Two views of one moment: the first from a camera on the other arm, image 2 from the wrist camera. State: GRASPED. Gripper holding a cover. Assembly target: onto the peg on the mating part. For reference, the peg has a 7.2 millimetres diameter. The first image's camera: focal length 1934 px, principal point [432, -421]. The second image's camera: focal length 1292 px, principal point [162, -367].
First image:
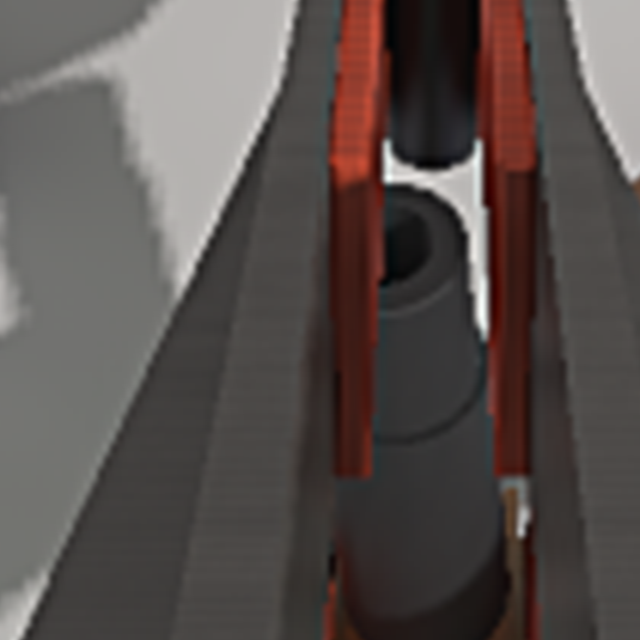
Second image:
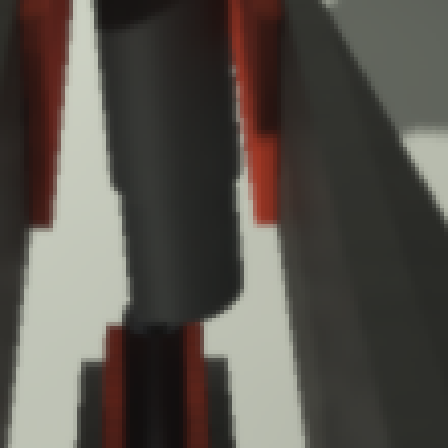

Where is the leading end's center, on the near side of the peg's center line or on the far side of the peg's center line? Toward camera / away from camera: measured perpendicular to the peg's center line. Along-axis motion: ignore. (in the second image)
Near side

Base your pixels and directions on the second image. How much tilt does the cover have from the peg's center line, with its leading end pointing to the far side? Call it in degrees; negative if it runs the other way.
-6

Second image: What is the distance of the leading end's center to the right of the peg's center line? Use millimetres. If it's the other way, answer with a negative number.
3.8

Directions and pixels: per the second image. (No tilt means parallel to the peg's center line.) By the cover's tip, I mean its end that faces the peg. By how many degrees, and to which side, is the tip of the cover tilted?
4° to the right
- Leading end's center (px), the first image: [383, 244]
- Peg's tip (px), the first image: [432, 148]
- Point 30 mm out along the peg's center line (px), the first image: [432, 432]
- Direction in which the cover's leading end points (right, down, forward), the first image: [-0.08, -0.86, -0.50]
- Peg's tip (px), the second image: [153, 306]
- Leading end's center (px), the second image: [187, 287]
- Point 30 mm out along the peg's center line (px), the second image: [150, 73]
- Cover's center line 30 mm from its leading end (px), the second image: [163, 32]
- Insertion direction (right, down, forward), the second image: [0.01, 0.98, 0.22]
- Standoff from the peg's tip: 5.8 mm
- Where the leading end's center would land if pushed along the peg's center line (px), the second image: [187, 332]
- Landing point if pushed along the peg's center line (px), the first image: [383, 185]
